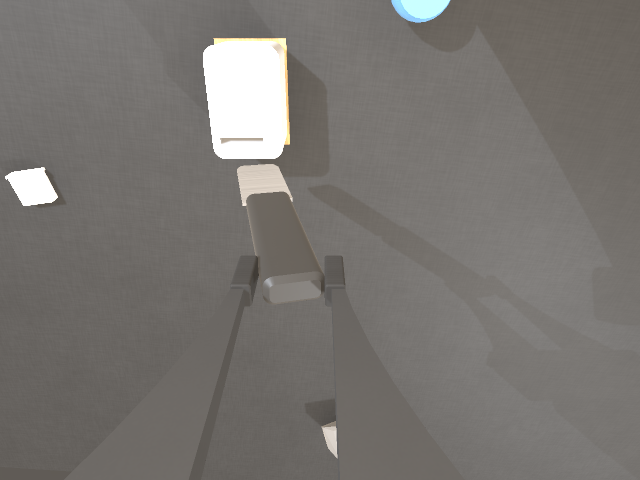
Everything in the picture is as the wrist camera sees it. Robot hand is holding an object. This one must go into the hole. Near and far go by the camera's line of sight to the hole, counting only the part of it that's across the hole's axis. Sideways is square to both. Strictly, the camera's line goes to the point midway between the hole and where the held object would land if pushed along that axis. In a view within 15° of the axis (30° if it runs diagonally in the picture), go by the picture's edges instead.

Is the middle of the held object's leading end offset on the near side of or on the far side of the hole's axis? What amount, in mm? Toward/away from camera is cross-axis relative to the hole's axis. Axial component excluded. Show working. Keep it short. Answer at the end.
Tip at [256, 165], hole at [242, 140]
Gap along the axis ≈ 8.2 mm
Pushed straight in, it lands at [258, 161]
Its miss has a component of 10.5 px to the far side
Scale that way ≈ 1.54 px/mm
Offset = 10.5 / 1.54 = 6.8 mm
Final answer: 6.8 mm to the far side
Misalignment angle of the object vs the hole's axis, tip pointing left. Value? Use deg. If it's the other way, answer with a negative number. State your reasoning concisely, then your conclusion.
Tip at [256, 165]
50 mm back along its center line: [265, 194]
If it were straight, that would be at [243, 196]
The difference has a component of 18.6 px right
At about 2.01 px/mm, that's 18.6 / 2.01 = 9.3 mm
Its tail end leans asin(9.3 / 50) = 11° that way, so its tip points left
Final answer: 11
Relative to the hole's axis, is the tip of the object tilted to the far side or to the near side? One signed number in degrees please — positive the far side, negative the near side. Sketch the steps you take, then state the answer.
Tip at [256, 165]
50 mm back along its center line: [265, 194]
If it were straight, that would be at [243, 196]
The difference has a component of 10.9 px to the near side
At about 1.81 px/mm, that's 10.9 / 1.81 = 6.0 mm
Its tail end leans asin(6.0 / 50) = 7° that way, so its tip points to the far side
Final answer: 7
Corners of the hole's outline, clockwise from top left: [219, 137], [263, 137], [263, 144], [220, 144]
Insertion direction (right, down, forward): [0.00, -0.47, 0.88]
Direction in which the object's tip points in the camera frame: [-0.22, -0.45, 0.87]
